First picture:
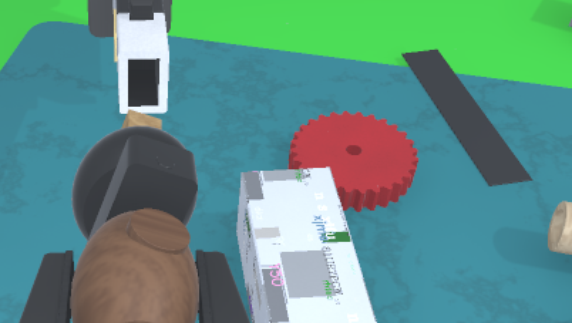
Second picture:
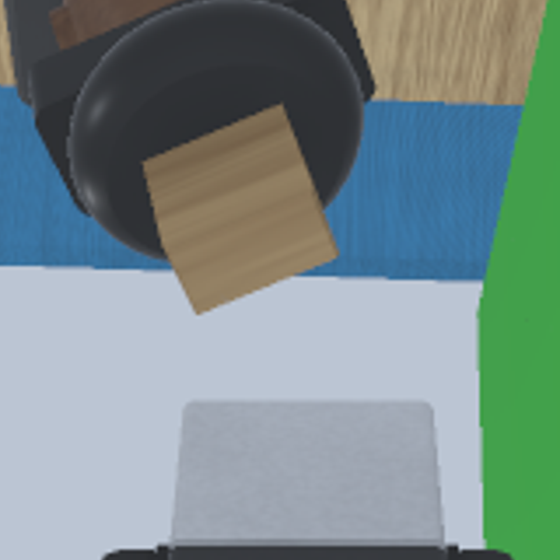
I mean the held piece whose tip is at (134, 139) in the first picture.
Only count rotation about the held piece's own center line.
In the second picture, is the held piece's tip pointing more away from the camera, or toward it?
toward
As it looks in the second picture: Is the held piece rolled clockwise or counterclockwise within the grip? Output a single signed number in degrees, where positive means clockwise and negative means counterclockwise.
-20
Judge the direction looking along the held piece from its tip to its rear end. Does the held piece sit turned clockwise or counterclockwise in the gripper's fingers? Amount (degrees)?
20° counterclockwise
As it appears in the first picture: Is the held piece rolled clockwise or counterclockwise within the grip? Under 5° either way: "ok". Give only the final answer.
clockwise
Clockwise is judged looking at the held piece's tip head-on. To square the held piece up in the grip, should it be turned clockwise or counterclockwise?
clockwise
